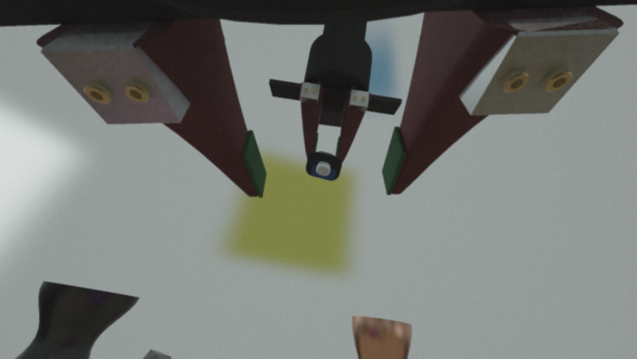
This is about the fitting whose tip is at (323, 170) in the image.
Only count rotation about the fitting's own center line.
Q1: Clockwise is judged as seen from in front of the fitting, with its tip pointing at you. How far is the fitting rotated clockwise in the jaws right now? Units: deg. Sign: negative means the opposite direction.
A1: 6
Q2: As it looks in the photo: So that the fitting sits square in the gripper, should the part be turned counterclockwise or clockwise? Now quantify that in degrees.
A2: 6 deg counterclockwise
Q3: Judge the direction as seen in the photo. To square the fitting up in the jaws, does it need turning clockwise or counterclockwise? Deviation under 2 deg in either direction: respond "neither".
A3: Counterclockwise
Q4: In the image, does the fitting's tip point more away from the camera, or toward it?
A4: Toward
